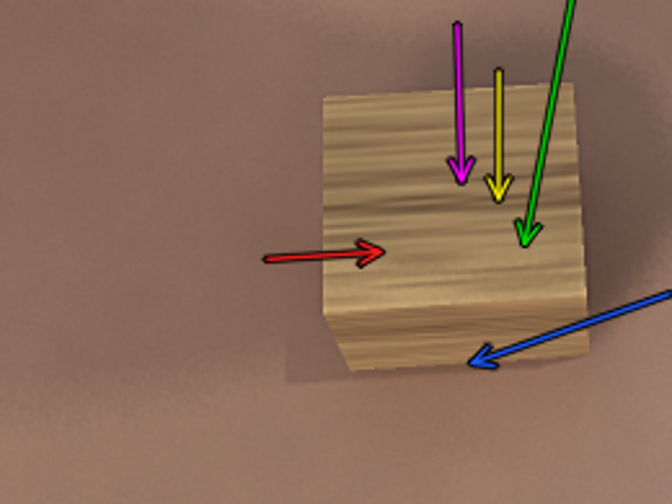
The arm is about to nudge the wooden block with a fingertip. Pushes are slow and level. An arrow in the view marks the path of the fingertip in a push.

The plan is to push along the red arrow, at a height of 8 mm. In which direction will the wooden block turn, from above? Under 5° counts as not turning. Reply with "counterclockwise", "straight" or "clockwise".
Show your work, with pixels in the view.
The push goes from [266, 259] to [380, 252].
In the view, it goes mostly right.
The center of mass is at [459, 229]. Projected to the push's height, it's at [463, 248].
The push's line passes through the center of mass.
Pushing right, through the center of mass, slides it with almost no turn.
Answer: straight
